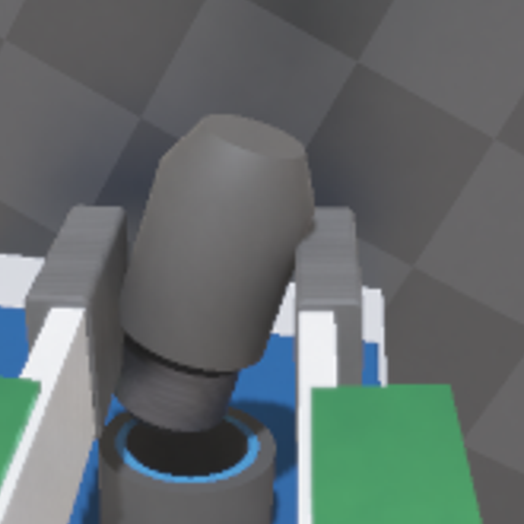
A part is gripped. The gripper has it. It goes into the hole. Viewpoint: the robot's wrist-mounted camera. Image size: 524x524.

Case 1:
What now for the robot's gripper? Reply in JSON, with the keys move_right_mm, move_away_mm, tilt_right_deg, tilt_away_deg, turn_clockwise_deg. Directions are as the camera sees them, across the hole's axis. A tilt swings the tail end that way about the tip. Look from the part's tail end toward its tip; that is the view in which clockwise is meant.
{"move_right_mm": 3.4, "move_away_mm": -2.3, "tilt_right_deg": -14, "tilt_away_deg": 2, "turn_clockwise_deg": 0}

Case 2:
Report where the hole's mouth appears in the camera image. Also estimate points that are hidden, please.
(187, 443)

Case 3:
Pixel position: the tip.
(163, 410)

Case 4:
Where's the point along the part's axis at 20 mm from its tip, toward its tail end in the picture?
(203, 290)

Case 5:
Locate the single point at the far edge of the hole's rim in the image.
(187, 412)

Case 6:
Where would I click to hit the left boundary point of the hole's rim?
(125, 441)

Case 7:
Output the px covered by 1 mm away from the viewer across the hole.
3.8

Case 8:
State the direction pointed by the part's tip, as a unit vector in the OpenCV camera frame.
[-0.31, 0.93, 0.19]

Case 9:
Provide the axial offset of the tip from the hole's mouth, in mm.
4.0 mm

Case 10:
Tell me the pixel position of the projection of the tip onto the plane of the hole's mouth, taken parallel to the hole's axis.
(163, 434)
